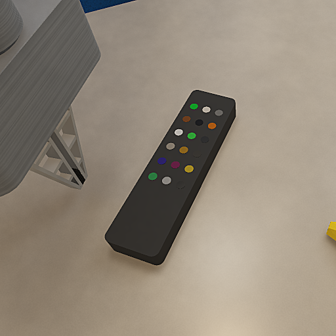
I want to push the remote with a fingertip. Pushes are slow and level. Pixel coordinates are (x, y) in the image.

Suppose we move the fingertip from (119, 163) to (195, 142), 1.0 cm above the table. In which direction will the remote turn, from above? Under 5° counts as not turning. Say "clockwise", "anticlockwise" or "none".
clockwise

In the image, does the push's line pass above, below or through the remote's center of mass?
Above it
